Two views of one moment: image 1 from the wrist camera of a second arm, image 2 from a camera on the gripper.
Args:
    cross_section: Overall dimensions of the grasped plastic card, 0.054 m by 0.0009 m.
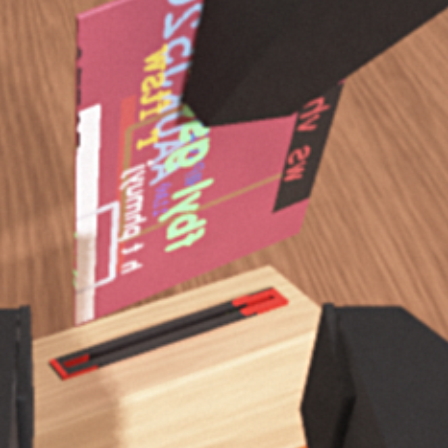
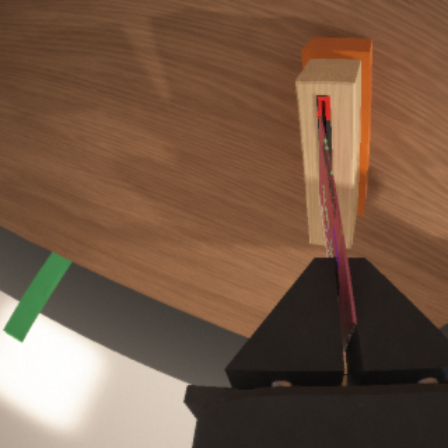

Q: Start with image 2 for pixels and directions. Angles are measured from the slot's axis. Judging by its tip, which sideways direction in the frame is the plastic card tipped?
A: Left

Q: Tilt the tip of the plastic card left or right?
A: Right

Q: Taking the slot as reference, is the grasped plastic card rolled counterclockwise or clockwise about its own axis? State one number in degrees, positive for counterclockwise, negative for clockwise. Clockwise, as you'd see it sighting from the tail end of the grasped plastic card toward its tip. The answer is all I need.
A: -3

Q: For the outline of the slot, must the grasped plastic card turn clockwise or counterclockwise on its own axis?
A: counterclockwise

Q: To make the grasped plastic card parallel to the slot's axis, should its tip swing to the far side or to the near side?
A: far side

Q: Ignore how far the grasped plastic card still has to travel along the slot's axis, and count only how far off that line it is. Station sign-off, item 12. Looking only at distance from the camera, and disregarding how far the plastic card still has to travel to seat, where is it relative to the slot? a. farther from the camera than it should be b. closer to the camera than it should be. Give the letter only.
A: b

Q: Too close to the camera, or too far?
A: Too close.

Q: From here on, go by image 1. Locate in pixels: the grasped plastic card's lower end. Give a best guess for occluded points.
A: x=188, y=278

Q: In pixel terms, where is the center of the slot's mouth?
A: x=172, y=329

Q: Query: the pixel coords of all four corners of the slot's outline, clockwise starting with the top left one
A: x=64, y=362, x=268, y=294, x=273, y=298, x=69, y=367

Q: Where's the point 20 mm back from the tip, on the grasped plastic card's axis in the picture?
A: x=197, y=222

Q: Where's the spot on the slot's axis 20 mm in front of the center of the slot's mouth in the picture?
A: x=183, y=255

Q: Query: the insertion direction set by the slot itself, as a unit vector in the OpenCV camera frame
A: [0.00, 0.75, 0.66]

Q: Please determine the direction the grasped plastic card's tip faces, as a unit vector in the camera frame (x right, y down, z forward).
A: [0.07, 0.48, 0.87]

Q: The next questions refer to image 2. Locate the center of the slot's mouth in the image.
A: x=325, y=151

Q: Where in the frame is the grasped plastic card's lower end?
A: x=320, y=161

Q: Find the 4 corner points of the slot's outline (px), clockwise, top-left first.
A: x=321, y=101, x=325, y=102, x=328, y=193, x=325, y=193

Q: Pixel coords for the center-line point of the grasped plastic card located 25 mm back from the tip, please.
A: x=327, y=203

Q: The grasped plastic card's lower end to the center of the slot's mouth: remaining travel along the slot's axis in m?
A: 0.0131 m

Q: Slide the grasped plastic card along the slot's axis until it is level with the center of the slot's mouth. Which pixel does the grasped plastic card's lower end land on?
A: x=324, y=147

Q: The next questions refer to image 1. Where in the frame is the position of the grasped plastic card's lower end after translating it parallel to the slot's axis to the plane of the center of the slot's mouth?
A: x=181, y=325

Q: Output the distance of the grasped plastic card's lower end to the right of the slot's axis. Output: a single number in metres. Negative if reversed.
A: 0.0017

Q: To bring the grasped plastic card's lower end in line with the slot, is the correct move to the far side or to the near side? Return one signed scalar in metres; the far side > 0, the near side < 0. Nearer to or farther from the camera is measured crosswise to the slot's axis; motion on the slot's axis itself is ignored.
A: -0.0017

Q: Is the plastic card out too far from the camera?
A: Yes

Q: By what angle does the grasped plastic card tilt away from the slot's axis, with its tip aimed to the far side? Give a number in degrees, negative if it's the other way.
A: 20

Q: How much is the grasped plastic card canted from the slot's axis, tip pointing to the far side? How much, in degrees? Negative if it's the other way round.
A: 20
